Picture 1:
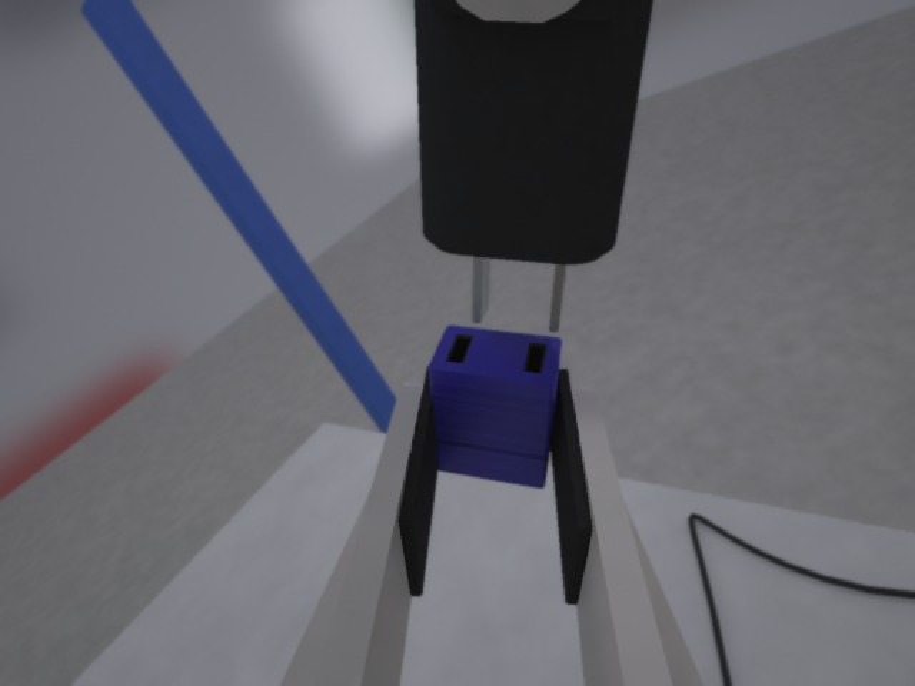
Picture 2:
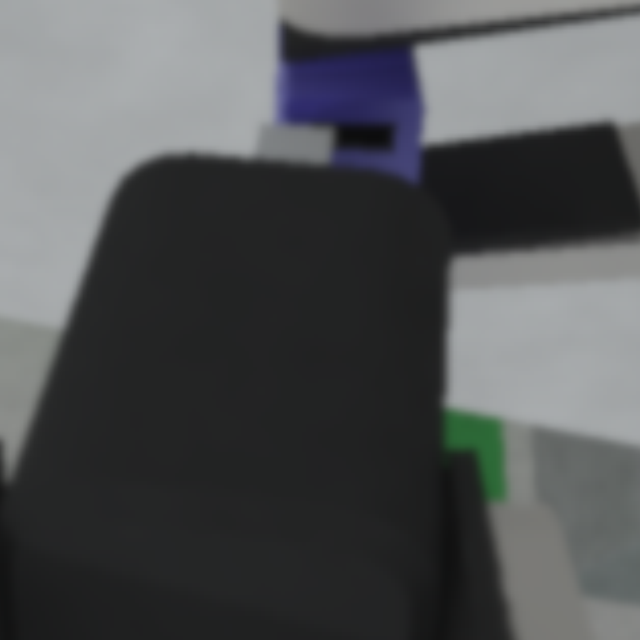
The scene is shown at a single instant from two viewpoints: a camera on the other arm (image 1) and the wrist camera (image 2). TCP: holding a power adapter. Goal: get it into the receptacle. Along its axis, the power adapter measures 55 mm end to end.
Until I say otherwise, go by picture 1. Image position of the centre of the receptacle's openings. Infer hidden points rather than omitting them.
(497, 352)
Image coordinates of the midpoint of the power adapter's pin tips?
(517, 319)
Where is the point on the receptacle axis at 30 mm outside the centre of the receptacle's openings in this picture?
(499, 173)
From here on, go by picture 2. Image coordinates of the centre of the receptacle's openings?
(347, 197)
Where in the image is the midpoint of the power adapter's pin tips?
(292, 193)
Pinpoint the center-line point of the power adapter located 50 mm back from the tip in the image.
(217, 604)
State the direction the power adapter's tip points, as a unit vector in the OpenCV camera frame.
[0.16, -0.64, 0.75]
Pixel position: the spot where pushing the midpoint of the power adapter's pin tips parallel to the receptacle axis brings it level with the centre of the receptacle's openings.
(292, 173)
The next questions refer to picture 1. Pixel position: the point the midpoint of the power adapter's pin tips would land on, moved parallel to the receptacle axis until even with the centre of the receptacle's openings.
(516, 336)
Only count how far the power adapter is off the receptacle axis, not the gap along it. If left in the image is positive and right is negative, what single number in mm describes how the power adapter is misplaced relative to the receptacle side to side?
-3 mm
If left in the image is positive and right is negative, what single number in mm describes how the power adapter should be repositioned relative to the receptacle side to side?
+3 mm
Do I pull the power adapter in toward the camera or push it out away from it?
Pull it in toward the camera, 5 mm.
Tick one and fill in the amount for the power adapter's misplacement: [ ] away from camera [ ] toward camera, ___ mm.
Away from camera, 5 mm
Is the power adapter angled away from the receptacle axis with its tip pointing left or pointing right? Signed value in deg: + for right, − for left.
-1.2
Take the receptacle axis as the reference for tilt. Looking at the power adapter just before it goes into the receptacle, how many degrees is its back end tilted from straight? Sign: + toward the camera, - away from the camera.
-6.7°
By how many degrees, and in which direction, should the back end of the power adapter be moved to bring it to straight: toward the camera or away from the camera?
6.7°, toward the camera
